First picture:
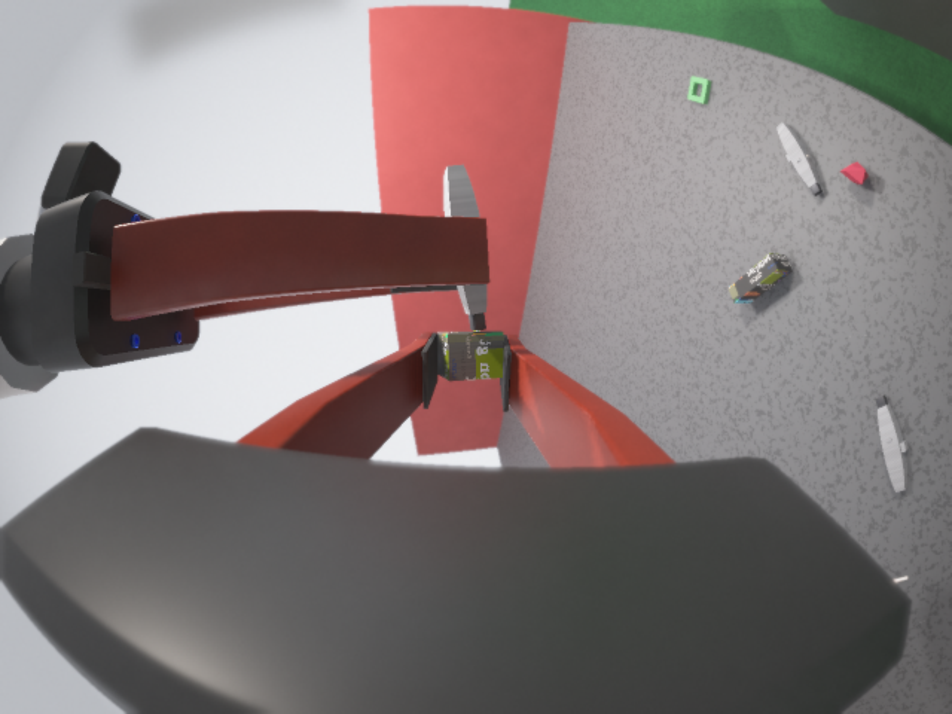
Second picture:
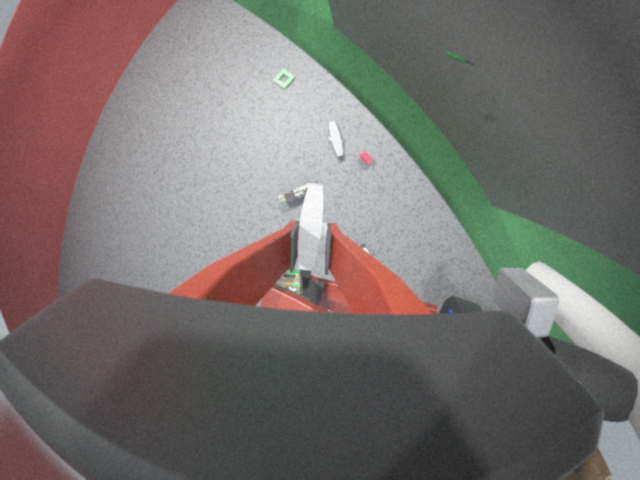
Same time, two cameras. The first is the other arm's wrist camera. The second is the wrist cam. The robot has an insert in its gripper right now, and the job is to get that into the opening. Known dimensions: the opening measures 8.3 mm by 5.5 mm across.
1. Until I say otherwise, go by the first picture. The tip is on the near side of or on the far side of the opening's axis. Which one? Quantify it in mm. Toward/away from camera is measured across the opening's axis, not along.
near side, 10.5 mm
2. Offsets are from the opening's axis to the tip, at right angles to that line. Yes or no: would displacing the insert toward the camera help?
No
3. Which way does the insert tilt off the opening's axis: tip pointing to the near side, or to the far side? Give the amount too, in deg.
far side, 8 deg
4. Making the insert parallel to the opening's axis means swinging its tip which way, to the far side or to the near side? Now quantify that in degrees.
near side, 8 deg
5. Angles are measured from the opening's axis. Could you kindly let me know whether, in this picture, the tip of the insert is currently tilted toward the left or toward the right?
The tip is tilted toward the right.
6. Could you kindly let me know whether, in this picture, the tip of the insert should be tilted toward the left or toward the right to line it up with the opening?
The tip should be tilted toward the left.
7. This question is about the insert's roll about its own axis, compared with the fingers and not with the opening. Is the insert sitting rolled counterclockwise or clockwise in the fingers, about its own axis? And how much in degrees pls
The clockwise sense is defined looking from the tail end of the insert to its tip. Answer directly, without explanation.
clockwise, 3 deg
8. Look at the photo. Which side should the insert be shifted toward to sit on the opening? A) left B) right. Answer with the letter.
A
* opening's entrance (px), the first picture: (471, 331)
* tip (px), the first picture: (478, 329)
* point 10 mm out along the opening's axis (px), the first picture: (470, 307)
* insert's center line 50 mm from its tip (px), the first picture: (459, 202)
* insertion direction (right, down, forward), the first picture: [0.03, 1.00, 0.07]
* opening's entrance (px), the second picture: (289, 275)
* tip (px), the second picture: (305, 275)
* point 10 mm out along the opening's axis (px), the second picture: (289, 262)
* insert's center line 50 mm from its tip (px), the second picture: (313, 207)
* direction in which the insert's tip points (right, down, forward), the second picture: [-0.13, 0.91, 0.40]
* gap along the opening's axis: 0.7 mm
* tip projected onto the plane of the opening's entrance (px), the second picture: (305, 276)
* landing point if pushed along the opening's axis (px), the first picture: (478, 331)
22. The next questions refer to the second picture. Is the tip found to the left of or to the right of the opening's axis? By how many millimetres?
right, 10.9 mm
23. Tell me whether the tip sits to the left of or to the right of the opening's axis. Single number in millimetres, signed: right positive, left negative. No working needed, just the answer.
10.9
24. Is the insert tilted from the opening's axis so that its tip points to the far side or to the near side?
far side
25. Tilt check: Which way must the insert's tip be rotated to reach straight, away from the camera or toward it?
The tip must be rotated 9° toward the camera.
